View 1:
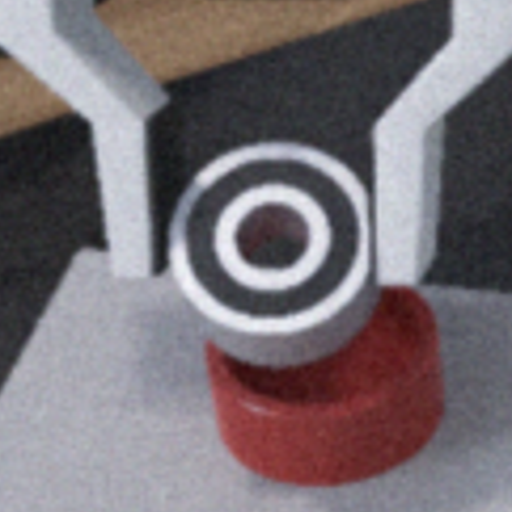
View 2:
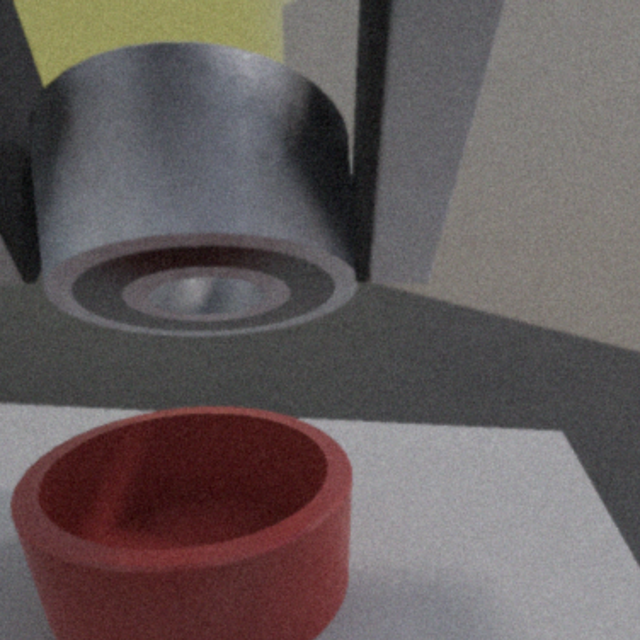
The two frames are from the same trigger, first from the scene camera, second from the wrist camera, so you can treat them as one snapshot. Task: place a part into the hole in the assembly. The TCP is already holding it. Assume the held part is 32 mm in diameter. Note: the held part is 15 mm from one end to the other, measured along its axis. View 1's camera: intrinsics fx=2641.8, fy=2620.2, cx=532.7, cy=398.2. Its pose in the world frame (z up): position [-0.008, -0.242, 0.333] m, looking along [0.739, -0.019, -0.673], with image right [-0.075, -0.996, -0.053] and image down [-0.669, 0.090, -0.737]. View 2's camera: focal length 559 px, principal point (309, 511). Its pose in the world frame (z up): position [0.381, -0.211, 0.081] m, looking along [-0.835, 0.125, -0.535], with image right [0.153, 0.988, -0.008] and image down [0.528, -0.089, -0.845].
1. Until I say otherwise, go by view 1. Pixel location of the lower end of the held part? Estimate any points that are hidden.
(282, 272)
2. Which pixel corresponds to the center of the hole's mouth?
(321, 338)
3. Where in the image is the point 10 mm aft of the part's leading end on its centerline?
(275, 248)
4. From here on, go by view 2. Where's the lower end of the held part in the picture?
(208, 297)
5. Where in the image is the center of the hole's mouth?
(188, 467)
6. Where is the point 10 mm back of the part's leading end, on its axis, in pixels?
(200, 201)
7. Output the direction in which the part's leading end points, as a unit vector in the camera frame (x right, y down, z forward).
[0.07, 1.00, 0.07]
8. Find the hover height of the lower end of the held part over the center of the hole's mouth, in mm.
18.0
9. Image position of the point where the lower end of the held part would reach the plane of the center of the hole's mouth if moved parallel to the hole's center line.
(223, 449)
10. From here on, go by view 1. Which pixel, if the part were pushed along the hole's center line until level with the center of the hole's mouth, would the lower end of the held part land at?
(295, 356)
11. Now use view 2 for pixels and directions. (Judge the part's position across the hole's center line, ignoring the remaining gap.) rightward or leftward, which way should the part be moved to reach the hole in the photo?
leftward
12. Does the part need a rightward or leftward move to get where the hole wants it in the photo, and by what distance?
Leftward, 4.4 mm
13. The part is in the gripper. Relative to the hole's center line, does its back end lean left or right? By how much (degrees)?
2° right
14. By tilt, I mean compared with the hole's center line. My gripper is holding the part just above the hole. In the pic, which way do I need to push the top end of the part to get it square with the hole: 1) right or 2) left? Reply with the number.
2
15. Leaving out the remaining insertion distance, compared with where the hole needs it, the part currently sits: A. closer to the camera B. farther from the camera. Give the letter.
B
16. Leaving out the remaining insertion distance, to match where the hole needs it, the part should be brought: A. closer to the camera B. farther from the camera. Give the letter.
A
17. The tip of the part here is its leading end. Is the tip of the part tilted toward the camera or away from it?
toward
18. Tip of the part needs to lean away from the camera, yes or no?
Yes
